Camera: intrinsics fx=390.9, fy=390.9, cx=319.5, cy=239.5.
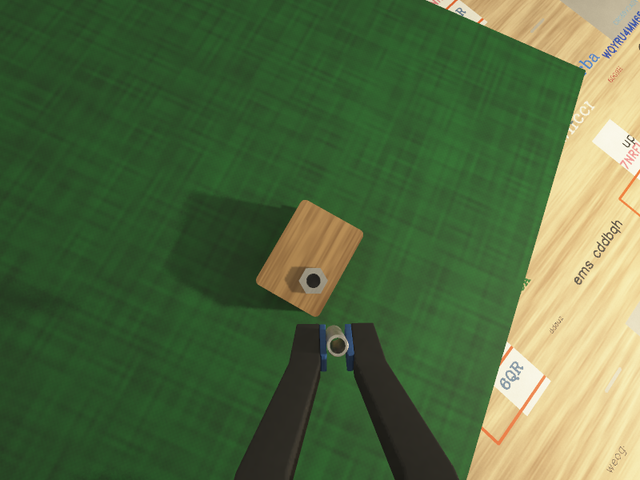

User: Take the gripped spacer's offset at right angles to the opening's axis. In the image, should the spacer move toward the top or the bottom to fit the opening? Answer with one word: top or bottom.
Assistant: top
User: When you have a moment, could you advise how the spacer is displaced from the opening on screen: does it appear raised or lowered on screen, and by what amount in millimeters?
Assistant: Lowered, 22.6 mm
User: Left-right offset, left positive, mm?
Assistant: -8.7 mm
